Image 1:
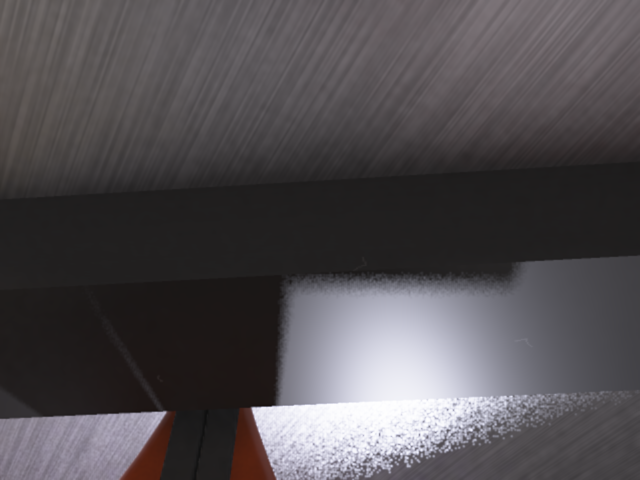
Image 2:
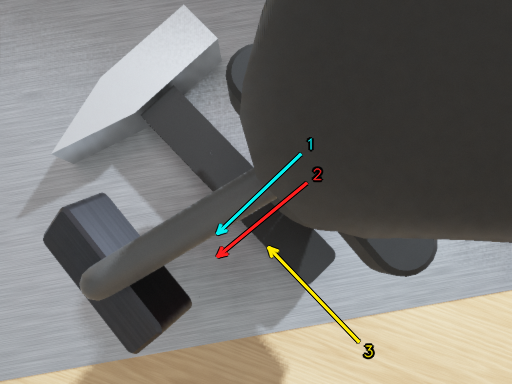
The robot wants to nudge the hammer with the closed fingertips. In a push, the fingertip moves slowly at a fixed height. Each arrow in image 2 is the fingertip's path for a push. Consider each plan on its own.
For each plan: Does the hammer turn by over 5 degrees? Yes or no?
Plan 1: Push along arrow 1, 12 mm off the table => Yes
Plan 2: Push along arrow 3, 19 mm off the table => No
